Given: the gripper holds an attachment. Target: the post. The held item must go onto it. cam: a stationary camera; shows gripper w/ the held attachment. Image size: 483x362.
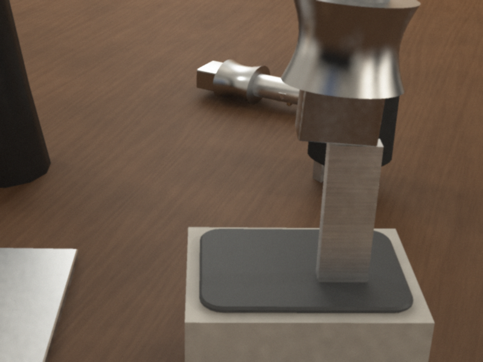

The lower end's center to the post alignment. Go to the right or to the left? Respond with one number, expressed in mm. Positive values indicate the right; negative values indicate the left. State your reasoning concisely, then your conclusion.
Lower end at (335, 136), post at (355, 142)
Gap along the axis ≈ 2.0 mm
Pushed straight on, it lands at (334, 142)
Its miss has a component of 20.3 px to the left
Scale that way ≈ 3.51 px/mm
Offset = 20.3 / 3.51 = 5.8 mm
So: 5.8
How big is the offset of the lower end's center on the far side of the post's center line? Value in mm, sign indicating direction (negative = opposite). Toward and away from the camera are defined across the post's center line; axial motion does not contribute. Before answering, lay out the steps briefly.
Lower end at (335, 136), post at (355, 142)
Gap along the axis ≈ 2.0 mm
Pushed straight on, it lands at (334, 142)
Its miss has a component of 1.7 px nearer to the camera
Scale that way ≈ 1.38 px/mm
Offset = 1.7 / 1.38 = 1.2 mm
So: -1.2
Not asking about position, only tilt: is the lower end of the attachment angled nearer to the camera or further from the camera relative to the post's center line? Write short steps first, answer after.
If it were straight, the attachment would be seen about 67° from end-on
It's seen about 70° from end-on
Its tail end leans 70 - 67 = 3° further from the camera, so its lower end points nearer to the camera
So: nearer
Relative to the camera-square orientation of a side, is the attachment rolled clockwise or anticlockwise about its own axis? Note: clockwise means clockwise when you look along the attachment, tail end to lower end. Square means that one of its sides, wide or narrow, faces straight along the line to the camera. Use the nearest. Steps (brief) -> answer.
Across its lower end, its midline runs from (296, 132) to (374, 139)
Square to the camera, that would run from (296, 130) to (374, 141)
So it's rolled about 10° anticlockwise
So: anticlockwise
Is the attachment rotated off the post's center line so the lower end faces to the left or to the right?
left
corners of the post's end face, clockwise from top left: (327, 138), (379, 138), (383, 146), (329, 146)
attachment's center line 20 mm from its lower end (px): (345, 68)
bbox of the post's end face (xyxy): [327, 138, 383, 146]
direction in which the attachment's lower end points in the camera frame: [-0.09, 0.91, 0.40]
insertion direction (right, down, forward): [-0.03, 0.90, 0.44]
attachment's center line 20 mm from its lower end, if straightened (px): (341, 69)
